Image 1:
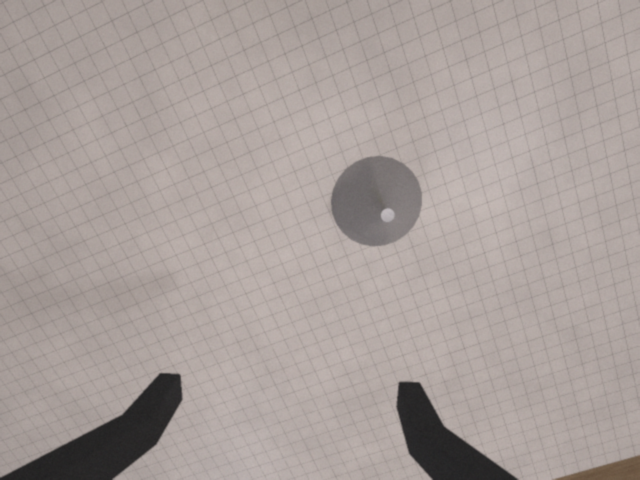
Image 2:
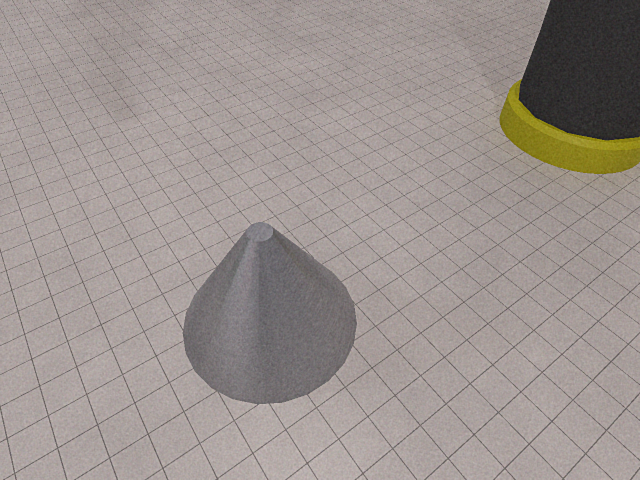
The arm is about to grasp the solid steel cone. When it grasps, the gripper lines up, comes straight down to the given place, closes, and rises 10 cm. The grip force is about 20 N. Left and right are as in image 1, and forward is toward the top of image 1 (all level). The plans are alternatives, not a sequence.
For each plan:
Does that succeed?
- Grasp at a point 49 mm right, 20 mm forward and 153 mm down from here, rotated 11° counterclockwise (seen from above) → No
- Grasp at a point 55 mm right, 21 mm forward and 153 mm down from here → No
